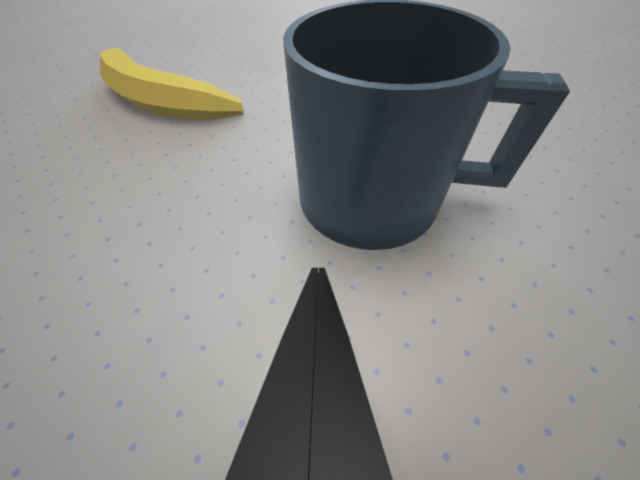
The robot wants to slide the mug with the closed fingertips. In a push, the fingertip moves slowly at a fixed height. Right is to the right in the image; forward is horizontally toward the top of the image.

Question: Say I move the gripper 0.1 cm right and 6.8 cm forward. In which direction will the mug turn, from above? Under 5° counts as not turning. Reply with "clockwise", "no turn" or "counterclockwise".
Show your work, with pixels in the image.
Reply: The push goes from (318, 280) to (319, 178).
In the image, it goes mostly up.
The center of mass is at (387, 145). Projected to the push's height, it's at (379, 184).
The push's line passes left of the center of mass.
Pushing up, left of the center of mass, turns it clockwise.
Answer: clockwise
